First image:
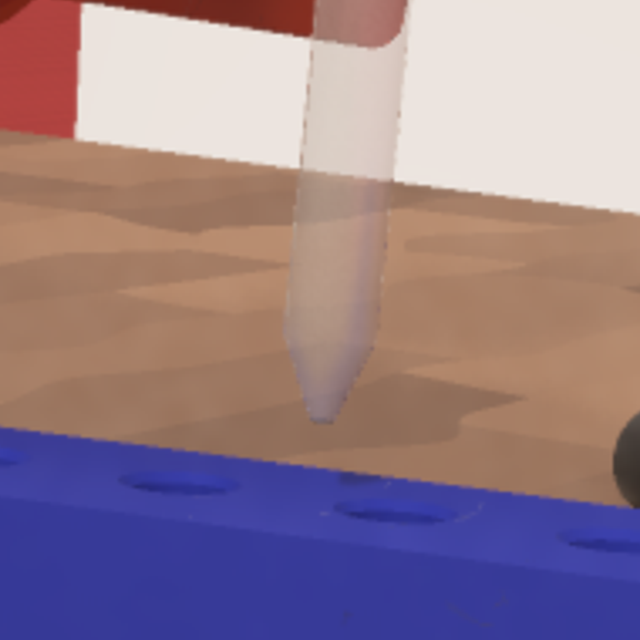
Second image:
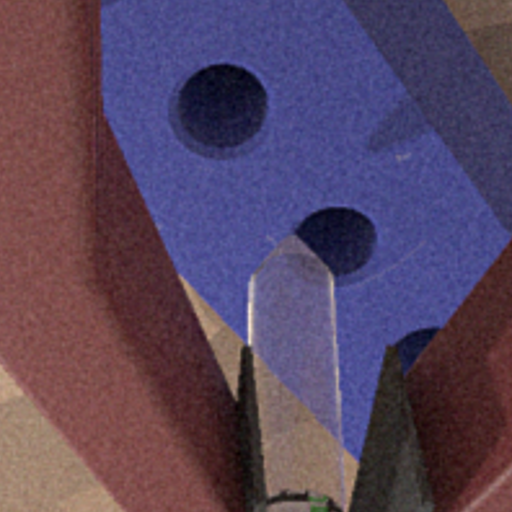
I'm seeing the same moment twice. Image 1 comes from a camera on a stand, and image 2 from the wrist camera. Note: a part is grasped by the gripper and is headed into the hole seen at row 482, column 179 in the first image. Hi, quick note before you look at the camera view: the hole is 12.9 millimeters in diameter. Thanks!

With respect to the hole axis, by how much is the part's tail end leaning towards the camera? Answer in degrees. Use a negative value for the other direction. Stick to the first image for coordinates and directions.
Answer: -1

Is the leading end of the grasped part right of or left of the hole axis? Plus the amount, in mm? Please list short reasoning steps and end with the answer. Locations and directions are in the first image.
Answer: Tip at (321, 421), hole at (179, 482)
Gap along the axis ≈ 9.9 mm
Pushed straight in, it lands at (316, 501)
Its miss has a component of 137.6 px right
Scale that way ≈ 8.13 px/mm
Offset = 137.6 / 8.13 = 16.9 mm
Answer: 16.9 mm right

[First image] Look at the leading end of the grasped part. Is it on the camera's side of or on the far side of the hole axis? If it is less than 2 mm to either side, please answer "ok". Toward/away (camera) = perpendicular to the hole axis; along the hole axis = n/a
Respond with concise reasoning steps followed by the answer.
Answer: The first image: tip at (321, 421), hole at (179, 482)
The second image: tip at (290, 243), hole at (221, 111)
Let g be the gap along the axis, d the offset away from the first image's camera, and s the offset to the right in the first image
s ≈ 16.9 mm
In the first image it looks 8.4 mm out along the axis: 0.98 g + 0.18 d = 8.4
In the second image it looks 16.6 mm out along the axis: 0.48 g - 0.8 d + 0.35 s = 16.6
Solving: g = 9.9 mm, d = -7.4 mm
Answer: Camera's side
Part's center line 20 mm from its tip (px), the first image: (338, 256)
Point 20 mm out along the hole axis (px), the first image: (188, 321)
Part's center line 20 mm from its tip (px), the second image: (291, 332)
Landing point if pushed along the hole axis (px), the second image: (292, 204)

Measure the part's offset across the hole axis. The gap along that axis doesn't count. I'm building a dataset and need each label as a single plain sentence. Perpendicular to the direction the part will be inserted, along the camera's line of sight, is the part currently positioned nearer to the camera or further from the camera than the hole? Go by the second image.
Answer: It is positioned further from the camera.
